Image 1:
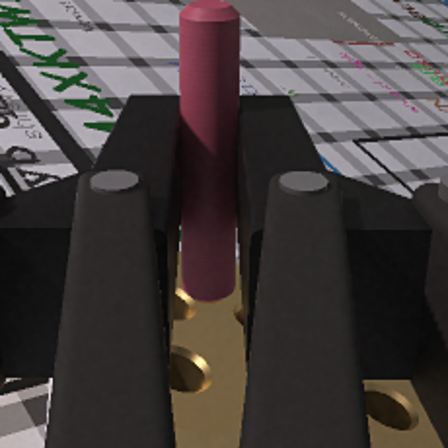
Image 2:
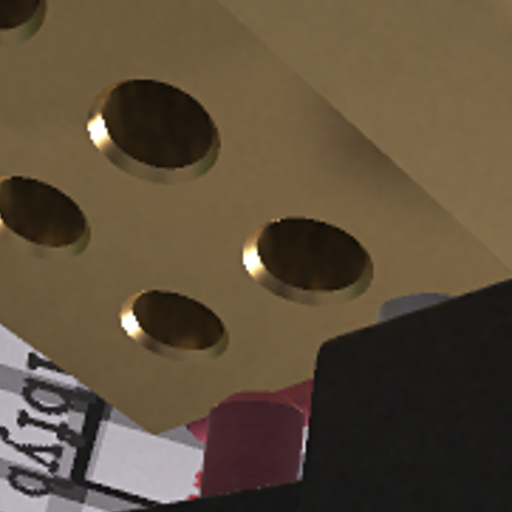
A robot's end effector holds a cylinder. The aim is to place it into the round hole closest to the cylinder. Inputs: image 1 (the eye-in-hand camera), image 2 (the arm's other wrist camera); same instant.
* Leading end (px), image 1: [208, 293]
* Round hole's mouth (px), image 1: [178, 367]
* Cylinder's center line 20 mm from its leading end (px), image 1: [209, 164]
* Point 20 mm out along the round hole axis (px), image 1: [222, 257]
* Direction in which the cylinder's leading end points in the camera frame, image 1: [0.00, 0.91, 0.42]
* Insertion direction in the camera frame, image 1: [-0.32, 0.86, 0.39]
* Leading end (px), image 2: [258, 401]
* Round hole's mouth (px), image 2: [306, 263]
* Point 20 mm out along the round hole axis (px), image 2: [226, 462]
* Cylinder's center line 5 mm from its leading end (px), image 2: [251, 460]
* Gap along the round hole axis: 14.2 mm
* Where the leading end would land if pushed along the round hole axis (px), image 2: [314, 261]
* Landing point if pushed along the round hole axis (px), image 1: [177, 370]
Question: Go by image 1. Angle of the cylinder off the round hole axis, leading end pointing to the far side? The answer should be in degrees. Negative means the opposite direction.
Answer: 4
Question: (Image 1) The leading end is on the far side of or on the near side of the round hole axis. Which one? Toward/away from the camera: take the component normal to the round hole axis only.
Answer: Near side
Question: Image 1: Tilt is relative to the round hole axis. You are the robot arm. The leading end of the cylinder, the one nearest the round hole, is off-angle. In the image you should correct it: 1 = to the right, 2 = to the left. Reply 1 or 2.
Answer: 2
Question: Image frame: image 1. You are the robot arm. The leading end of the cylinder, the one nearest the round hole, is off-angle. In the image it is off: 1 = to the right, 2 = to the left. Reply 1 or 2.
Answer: 1
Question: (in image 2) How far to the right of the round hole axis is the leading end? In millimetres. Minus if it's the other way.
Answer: 0.6
